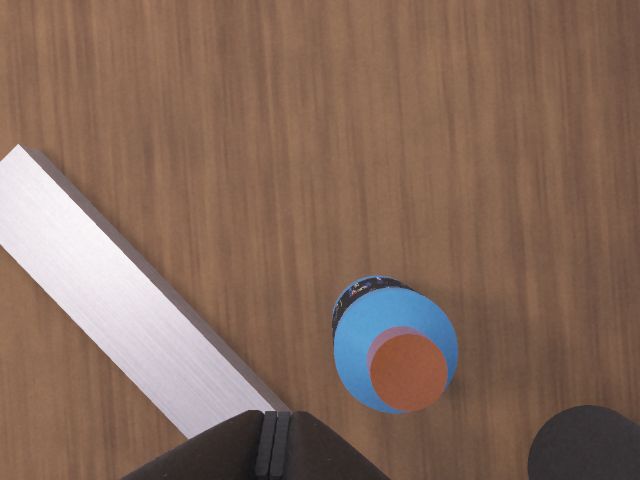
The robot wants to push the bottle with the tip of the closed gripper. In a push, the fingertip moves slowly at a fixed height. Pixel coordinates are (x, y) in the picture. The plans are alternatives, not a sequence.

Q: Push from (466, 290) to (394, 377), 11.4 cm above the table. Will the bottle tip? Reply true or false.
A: true

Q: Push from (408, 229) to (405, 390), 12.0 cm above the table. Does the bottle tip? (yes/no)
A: yes
